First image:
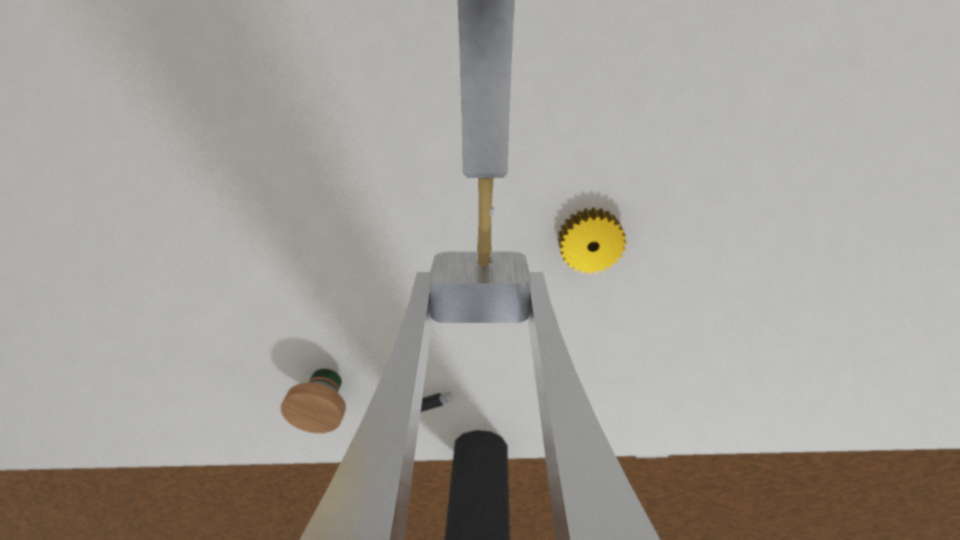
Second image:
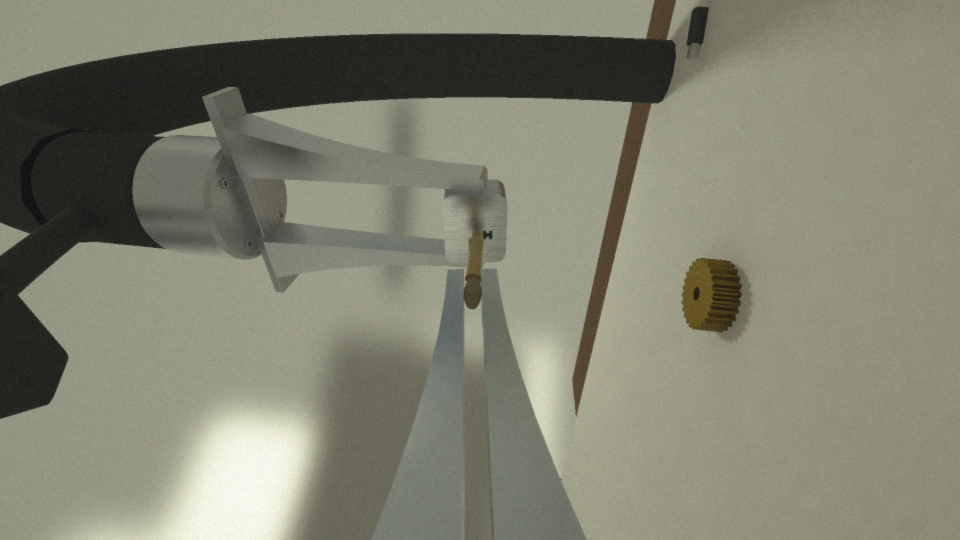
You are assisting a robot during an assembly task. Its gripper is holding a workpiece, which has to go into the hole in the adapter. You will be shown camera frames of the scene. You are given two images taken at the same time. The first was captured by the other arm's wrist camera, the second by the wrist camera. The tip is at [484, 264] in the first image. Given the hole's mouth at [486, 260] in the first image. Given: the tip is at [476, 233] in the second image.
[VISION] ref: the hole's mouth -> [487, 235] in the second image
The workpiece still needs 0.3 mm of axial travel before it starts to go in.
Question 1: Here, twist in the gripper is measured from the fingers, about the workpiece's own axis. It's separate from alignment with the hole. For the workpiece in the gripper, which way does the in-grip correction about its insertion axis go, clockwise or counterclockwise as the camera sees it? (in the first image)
counterclockwise
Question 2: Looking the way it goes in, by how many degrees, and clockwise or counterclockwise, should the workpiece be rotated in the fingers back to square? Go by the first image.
It should be rotated 10° counterclockwise back to square.
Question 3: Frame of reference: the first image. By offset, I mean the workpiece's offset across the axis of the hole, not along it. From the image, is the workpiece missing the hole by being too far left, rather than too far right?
Yes
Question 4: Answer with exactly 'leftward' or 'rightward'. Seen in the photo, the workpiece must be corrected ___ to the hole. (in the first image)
rightward
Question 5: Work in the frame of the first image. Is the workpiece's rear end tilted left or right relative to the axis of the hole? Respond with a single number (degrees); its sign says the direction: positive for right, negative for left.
1
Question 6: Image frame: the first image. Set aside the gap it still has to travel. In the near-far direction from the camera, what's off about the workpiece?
It's too near the camera.
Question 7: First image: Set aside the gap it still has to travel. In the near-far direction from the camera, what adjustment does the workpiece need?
Move it farther from the camera.
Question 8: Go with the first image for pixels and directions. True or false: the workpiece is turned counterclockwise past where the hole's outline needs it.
False
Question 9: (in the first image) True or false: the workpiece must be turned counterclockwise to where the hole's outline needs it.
True
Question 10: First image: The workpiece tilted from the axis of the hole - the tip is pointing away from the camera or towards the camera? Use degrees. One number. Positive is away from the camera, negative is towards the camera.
3
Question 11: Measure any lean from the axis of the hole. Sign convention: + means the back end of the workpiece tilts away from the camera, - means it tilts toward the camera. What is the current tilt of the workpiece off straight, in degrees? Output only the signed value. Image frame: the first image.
-3
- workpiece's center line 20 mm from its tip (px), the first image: [485, 215]
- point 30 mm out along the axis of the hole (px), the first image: [486, 184]
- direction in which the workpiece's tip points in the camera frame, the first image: [-0.01, 0.88, 0.47]
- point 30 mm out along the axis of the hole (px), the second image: [490, 273]
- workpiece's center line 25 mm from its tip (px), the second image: [474, 265]
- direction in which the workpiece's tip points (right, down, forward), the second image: [0.03, -0.60, 0.80]
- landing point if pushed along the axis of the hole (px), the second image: [476, 233]
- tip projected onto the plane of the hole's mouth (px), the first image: [484, 265]
